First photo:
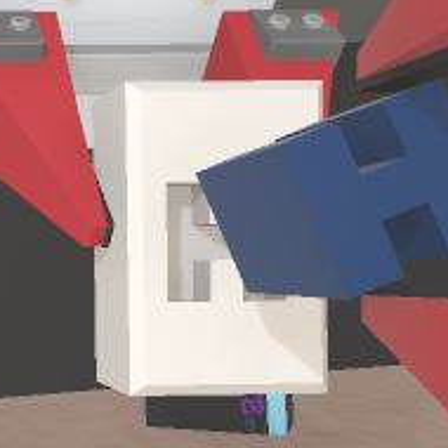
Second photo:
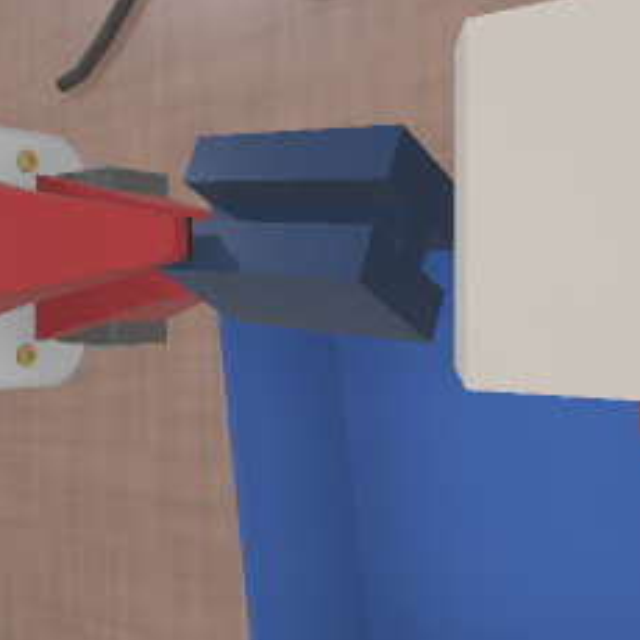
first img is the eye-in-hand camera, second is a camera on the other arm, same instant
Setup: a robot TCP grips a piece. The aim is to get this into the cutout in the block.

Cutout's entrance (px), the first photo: x=226, y=241
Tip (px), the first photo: x=282, y=207
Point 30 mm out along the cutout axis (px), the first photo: x=315, y=235
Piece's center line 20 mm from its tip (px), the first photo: x=342, y=197
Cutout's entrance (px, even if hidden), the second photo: x=560, y=213
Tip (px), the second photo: x=417, y=238
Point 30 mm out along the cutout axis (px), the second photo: x=342, y=227
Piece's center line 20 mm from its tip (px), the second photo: x=288, y=234
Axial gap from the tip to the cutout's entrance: 15.8 mm
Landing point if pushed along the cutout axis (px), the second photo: x=543, y=231
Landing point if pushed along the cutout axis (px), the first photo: x=238, y=213
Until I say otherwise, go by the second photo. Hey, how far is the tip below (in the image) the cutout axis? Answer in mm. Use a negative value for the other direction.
2.0
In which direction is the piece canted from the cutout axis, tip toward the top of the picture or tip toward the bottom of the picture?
Down
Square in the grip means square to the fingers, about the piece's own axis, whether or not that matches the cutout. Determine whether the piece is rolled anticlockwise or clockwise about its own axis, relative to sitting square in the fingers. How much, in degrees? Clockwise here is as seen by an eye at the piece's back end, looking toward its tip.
Anticlockwise, 22 deg
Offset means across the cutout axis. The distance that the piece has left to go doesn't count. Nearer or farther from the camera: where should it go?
farther
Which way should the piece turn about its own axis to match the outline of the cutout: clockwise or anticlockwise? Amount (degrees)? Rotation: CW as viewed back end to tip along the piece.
Clockwise, 22 deg
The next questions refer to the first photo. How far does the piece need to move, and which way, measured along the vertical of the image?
5.0 mm toward the bottom
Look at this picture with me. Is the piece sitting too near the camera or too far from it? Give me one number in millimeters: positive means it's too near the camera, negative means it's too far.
-3.0 mm
